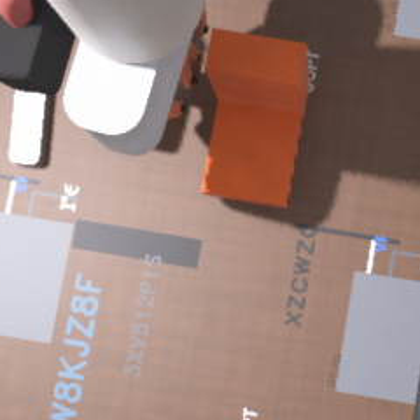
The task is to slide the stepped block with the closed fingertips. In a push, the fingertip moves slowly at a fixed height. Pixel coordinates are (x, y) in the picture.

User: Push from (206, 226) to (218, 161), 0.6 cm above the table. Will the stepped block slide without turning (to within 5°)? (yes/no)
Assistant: no

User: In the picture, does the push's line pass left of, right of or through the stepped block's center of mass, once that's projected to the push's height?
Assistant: Left of it

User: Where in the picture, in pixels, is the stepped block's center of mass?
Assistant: (258, 98)
